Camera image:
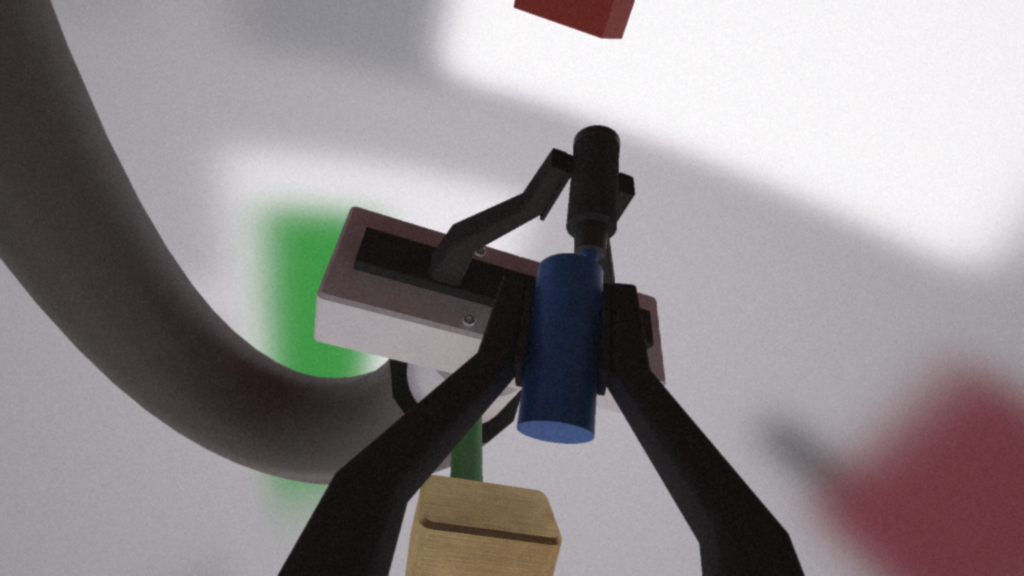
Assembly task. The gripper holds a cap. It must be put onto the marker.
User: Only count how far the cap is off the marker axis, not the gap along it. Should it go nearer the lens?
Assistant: No

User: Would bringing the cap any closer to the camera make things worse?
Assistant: Yes

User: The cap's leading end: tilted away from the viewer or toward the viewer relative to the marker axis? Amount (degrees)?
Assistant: Away, 2 degrees

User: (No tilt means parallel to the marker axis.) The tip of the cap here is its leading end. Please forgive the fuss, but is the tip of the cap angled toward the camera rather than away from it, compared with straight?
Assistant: No
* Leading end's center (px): [570, 271]
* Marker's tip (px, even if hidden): [588, 270]
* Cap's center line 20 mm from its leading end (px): [562, 352]
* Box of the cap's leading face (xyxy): [538, 252, 603, 288]
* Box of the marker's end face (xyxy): [583, 267, 593, 273]
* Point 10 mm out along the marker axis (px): [586, 302]
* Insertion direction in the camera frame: [0.13, -0.87, 0.48]
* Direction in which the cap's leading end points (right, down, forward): [0.14, -0.85, 0.51]
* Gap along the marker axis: 12.7 mm
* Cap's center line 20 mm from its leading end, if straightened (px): [563, 353]
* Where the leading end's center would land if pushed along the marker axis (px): [574, 225]
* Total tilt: 2 degrees
